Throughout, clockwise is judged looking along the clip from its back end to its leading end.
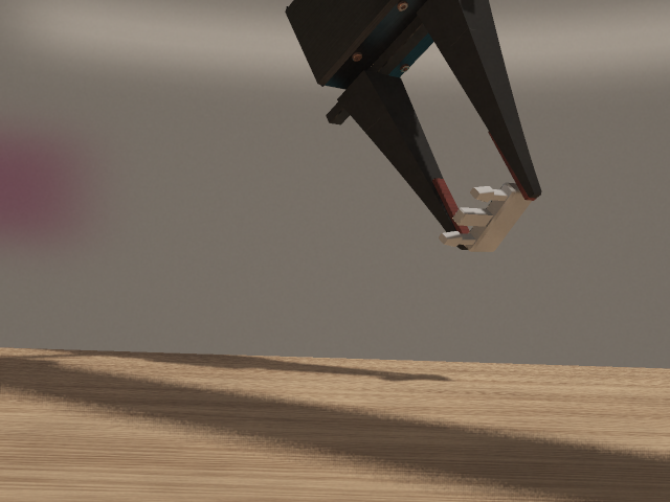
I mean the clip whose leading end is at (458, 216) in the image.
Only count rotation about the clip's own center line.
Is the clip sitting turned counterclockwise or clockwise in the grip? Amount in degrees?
Clockwise, 16.6°
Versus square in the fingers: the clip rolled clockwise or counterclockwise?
Clockwise
